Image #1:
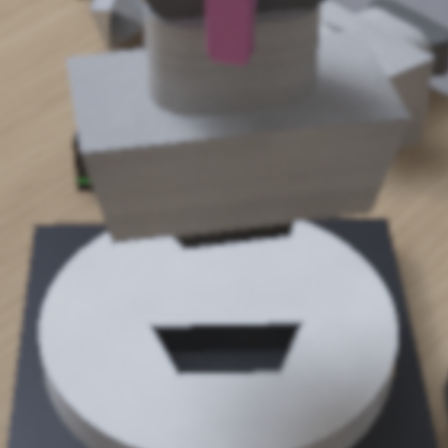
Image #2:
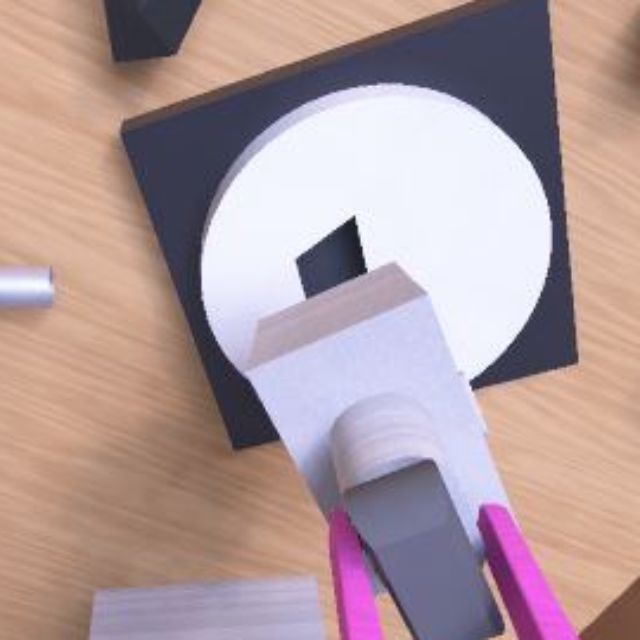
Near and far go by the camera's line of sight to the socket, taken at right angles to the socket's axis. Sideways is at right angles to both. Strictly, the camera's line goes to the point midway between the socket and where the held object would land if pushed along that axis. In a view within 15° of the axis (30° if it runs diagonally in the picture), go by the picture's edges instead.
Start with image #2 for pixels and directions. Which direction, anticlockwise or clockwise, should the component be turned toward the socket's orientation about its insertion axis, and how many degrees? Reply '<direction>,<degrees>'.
clockwise,8.9

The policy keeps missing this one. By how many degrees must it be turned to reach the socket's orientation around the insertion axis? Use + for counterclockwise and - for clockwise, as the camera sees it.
-8.9°

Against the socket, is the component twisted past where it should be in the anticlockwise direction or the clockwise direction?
anticlockwise
